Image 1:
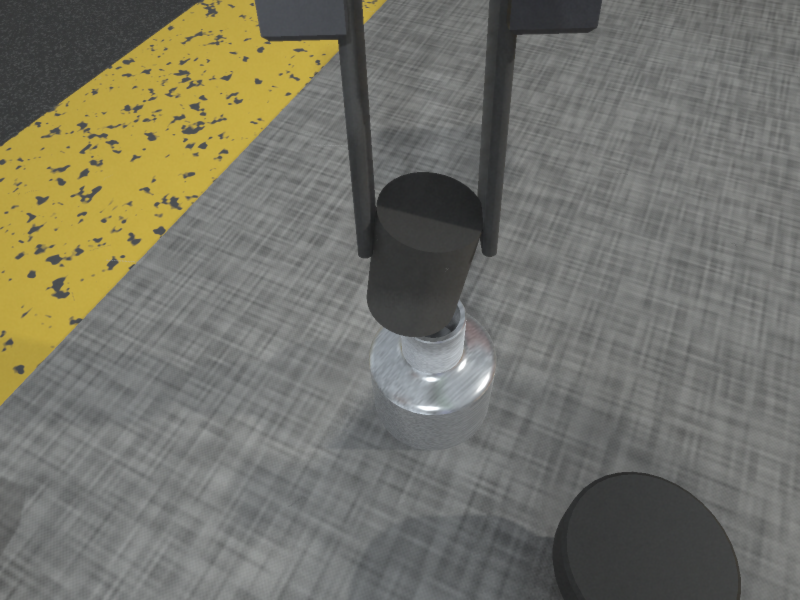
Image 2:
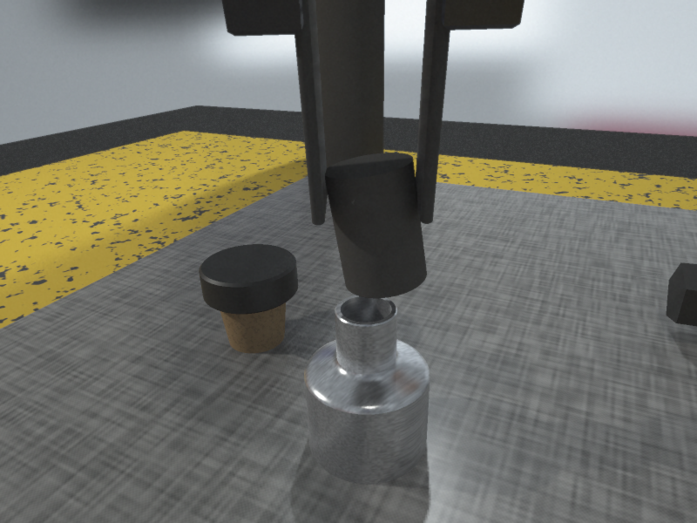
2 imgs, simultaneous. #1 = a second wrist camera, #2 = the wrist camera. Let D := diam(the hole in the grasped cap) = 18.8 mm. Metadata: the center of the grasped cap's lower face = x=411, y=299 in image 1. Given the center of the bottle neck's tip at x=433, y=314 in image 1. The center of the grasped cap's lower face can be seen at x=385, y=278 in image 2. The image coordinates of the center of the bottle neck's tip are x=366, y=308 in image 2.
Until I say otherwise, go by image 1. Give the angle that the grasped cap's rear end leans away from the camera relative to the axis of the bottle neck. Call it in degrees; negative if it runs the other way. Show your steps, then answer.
If it were straight, the grasped cap would be seen about 36° from end-on
It's seen about 36° from end-on
Its rear end leans 36 - 36 = 0°
So: 0

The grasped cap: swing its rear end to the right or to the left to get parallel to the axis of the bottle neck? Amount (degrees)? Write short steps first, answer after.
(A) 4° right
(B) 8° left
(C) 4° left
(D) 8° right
Lower end at x=411, y=299
30 mm back along its center line: x=430, y=215
If it were straight, that would be at x=408, y=212
The difference has a component of 21.4 px to the right
At about 4.91 px/mm, that's 21.4 / 4.91 = 4.4 mm
Its rear end leans asin(4.4 / 30) = 8° that way, so its lower end points to the left
So: B

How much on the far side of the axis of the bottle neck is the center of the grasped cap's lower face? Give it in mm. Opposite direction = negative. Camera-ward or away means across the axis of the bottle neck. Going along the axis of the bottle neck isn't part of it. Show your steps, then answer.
Image 1: lower end at x=411, y=299, bottle neck at x=433, y=314
Image 2: lower end at x=385, y=278, bottle neck at x=366, y=308
Let g be the gap along the axis, d the offset away from image 1's camera, and s the offset to the right in image 1
s ≈ -5.5 mm
In image 1 it looks 3.7 mm out along the axis: 0.57 g + 0.82 d + 0.03 s = 3.7
In image 2 it looks 8.0 mm out along the axis: 0.86 g - 0.51 d = 8.0
Solving: g = 8.6 mm, d = -1.2 mm
So: -1.2

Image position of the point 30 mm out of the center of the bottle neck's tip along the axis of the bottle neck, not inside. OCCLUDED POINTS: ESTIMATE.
x=434, y=236

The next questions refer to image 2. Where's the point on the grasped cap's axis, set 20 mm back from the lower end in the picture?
x=374, y=208

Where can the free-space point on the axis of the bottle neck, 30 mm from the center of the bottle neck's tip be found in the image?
x=364, y=204

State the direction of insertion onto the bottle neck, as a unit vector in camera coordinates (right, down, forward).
[0.03, 0.90, 0.43]

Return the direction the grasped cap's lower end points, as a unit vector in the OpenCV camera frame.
[0.17, 0.90, 0.40]

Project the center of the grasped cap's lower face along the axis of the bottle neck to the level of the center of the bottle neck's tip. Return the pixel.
x=385, y=306

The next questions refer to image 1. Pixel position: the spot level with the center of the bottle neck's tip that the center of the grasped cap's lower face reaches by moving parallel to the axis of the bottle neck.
x=412, y=318
